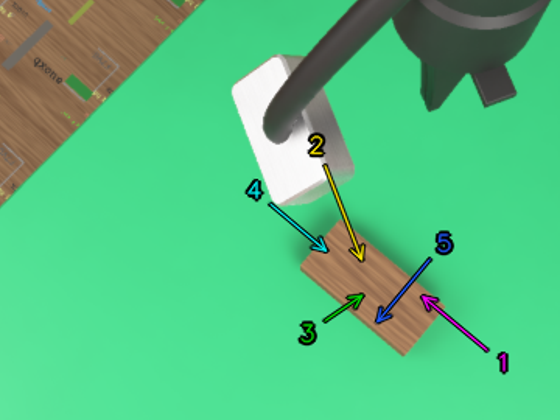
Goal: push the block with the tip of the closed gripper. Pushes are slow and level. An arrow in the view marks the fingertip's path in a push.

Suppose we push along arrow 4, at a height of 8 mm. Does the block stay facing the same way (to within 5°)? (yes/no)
yes
